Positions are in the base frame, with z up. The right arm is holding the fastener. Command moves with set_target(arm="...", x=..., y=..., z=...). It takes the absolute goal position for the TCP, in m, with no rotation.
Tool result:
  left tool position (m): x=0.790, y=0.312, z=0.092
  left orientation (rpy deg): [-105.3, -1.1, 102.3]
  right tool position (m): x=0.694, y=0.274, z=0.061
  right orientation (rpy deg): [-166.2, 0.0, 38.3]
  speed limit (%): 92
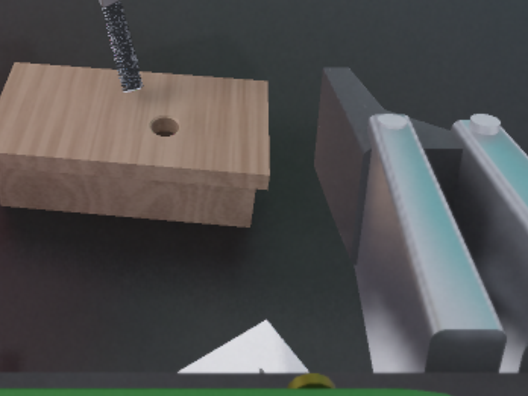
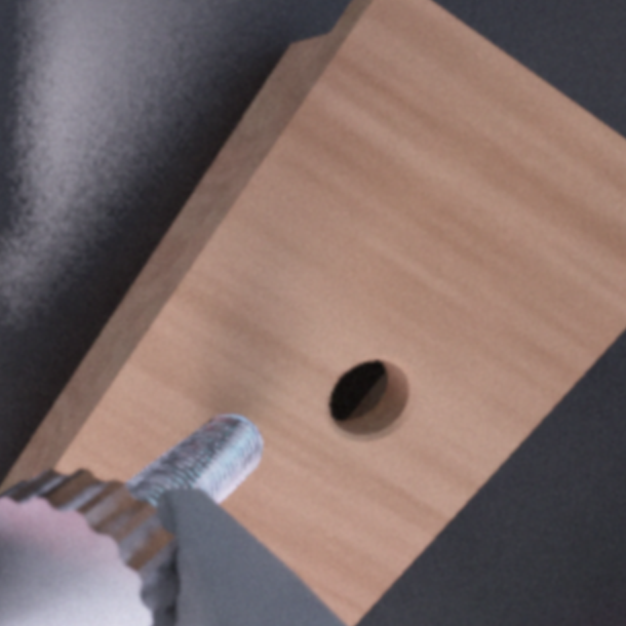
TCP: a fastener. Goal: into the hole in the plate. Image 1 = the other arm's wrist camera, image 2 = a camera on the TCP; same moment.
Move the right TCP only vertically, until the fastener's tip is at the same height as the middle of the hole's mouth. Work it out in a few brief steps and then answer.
Now at x=0.694, y=0.274, z=0.061
Move by x=0.000, y=0.000, z=-0.004
x: 0.694 + 0.000 = 0.694
y: 0.274 + 0.000 = 0.274
z: 0.061 - 0.004 = 0.057
Final answer: set_target(arm="right", x=0.694, y=0.274, z=0.057)
